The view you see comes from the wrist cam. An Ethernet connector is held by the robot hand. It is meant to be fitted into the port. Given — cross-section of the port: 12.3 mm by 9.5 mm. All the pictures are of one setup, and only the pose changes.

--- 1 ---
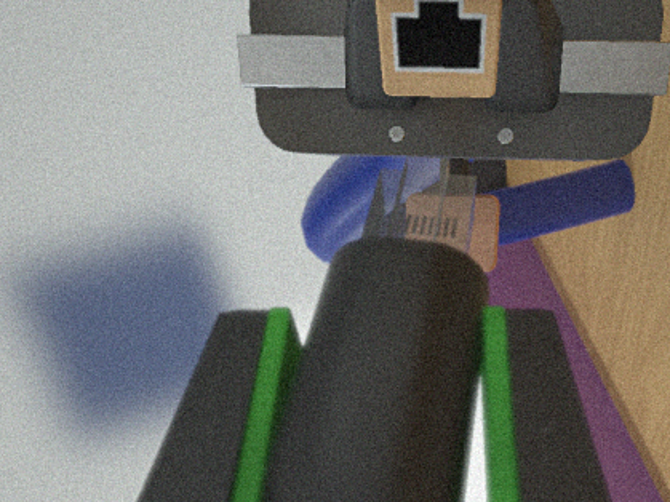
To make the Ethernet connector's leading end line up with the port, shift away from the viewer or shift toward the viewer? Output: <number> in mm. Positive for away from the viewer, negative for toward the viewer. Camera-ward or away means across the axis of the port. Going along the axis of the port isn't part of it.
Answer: -3.1

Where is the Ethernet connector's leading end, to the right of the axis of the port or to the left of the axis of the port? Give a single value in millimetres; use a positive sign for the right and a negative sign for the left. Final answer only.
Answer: +0.2

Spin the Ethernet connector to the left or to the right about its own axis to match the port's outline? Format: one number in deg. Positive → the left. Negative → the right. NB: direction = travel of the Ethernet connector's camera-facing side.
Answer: 0
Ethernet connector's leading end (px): (429, 193)
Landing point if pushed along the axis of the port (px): (438, 64)

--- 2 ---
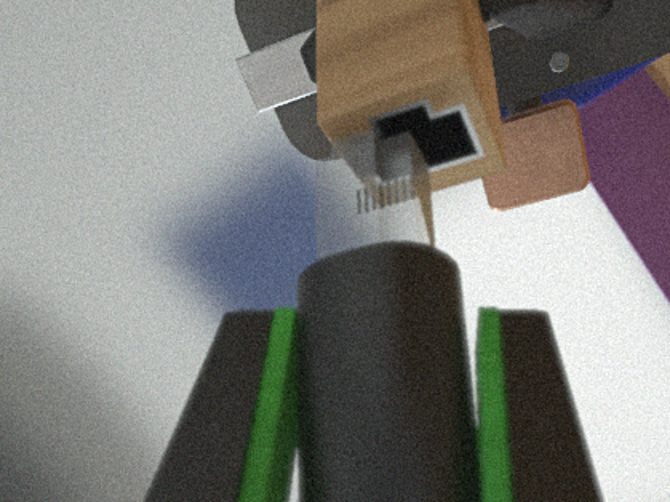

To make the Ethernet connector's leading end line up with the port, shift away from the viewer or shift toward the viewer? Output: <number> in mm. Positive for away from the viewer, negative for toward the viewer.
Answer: -1.6

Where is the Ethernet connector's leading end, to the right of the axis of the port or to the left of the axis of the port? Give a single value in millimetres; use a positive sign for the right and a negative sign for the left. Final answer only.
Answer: -5.4

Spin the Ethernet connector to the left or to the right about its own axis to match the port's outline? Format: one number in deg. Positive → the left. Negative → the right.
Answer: 0
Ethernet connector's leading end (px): (372, 162)
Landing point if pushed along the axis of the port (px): (372, 160)

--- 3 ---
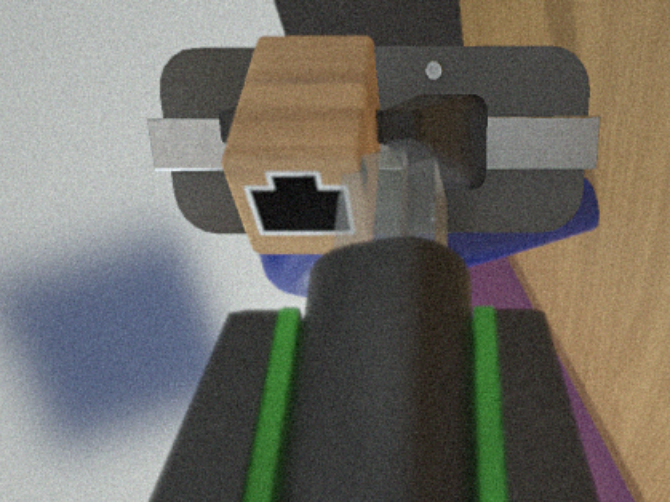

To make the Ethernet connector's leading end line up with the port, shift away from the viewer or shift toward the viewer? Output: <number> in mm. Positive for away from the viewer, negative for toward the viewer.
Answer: +9.5

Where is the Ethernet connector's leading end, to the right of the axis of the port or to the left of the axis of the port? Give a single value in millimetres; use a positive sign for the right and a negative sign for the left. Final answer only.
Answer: +11.4

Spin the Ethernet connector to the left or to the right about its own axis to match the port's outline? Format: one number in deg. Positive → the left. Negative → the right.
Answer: -12
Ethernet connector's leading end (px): (395, 186)
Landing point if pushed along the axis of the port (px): (396, 169)

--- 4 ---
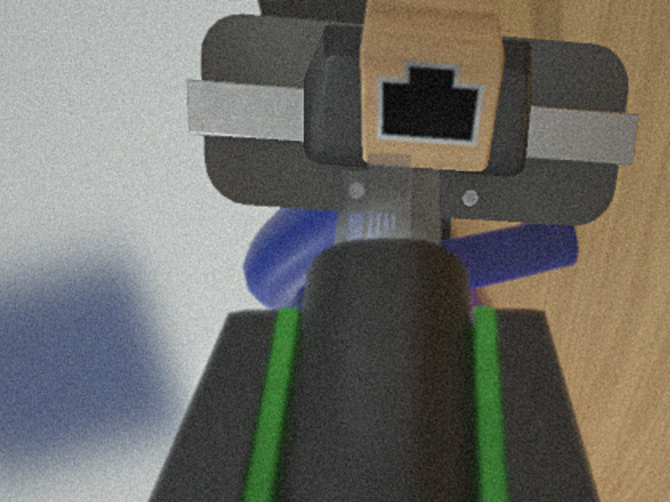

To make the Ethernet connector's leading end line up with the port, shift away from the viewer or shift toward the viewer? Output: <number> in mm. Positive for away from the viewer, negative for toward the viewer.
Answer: -4.0

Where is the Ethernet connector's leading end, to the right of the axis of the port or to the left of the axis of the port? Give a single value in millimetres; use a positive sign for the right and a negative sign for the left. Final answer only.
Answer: -4.3

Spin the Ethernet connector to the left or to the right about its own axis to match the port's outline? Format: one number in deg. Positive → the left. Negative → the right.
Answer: -5
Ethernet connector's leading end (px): (392, 190)
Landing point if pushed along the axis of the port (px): (395, 138)

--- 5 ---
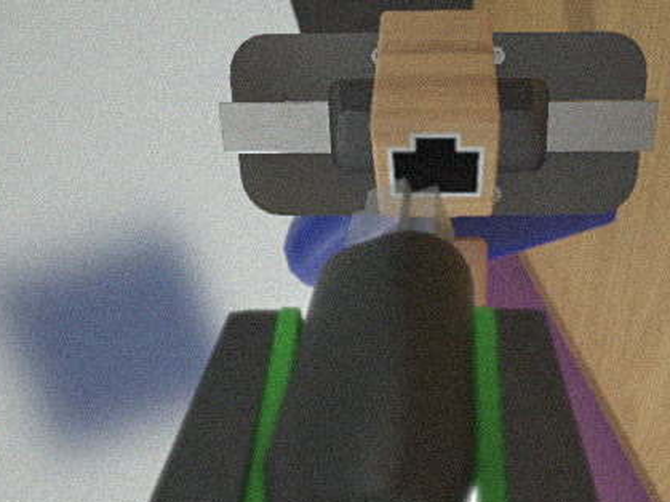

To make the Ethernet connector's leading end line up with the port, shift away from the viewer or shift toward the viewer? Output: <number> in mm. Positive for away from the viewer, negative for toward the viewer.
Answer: +1.9

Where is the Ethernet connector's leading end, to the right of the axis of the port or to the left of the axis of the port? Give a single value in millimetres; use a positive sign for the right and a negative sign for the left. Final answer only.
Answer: -4.3

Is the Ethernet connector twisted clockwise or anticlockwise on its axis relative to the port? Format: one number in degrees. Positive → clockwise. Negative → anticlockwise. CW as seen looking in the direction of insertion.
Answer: -20
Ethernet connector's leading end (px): (403, 220)
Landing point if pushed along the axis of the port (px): (406, 160)

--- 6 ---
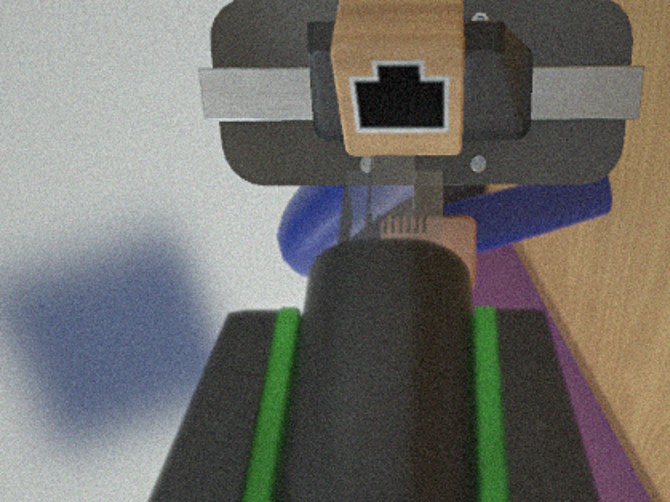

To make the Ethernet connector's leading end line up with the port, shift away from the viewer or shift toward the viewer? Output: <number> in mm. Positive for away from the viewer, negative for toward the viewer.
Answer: 0.0

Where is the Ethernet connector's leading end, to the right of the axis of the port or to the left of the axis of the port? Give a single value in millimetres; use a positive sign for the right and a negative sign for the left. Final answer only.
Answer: 0.0

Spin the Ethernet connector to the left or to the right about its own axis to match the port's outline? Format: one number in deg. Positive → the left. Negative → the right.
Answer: 0
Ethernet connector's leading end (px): (396, 191)
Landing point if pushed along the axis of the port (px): (400, 105)
